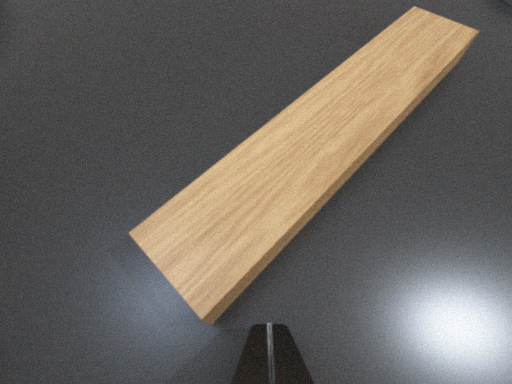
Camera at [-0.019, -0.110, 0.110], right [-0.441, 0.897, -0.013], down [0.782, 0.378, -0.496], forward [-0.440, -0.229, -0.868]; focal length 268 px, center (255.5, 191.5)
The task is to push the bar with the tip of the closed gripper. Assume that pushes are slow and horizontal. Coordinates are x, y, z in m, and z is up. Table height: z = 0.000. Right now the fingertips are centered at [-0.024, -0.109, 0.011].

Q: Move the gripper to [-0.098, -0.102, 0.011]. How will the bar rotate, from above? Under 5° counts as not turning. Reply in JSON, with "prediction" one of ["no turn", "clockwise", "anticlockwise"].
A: {"prediction": "no turn"}
